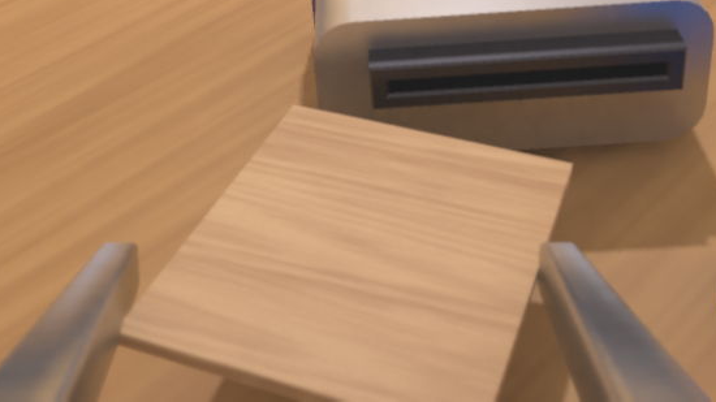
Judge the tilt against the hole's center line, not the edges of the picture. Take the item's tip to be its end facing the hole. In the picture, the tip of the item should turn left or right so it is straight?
left
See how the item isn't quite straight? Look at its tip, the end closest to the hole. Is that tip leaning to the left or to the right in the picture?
Right
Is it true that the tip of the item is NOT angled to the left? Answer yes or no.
yes
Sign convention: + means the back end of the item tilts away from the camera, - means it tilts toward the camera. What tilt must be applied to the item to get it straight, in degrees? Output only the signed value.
+6
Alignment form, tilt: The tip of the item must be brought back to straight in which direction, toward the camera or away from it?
The tip must be brought back 6° toward the camera.
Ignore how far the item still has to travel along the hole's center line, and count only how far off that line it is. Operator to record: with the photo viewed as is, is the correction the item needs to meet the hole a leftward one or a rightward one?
Rightward
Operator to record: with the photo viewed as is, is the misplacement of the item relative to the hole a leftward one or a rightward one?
Leftward
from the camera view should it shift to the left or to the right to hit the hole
to the right
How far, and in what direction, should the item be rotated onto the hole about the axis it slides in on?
4 degrees counterclockwise
